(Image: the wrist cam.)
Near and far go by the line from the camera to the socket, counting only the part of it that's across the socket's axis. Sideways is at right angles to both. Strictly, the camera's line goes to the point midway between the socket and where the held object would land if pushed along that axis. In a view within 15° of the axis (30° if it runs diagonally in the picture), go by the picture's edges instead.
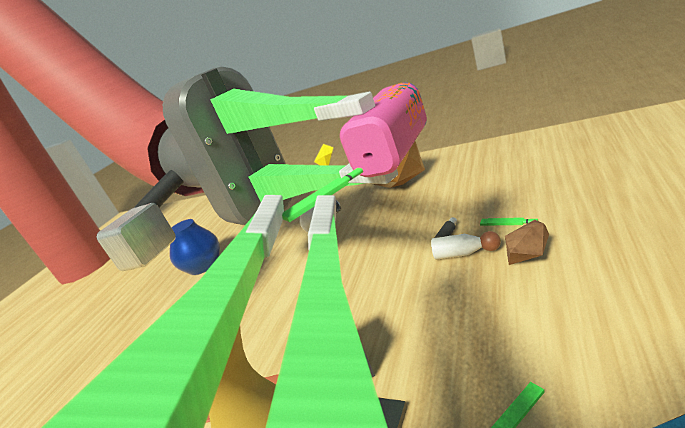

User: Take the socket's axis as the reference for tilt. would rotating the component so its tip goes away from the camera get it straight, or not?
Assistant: yes

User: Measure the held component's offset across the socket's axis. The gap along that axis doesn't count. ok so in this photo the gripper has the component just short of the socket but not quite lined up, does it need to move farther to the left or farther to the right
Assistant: farther to the left

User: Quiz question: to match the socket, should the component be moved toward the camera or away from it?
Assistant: Toward it

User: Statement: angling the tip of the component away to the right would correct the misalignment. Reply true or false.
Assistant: false

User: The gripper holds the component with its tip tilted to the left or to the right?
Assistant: The tip is tilted to the right.

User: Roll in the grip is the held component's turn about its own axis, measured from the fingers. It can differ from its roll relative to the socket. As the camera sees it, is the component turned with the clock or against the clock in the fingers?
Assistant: against
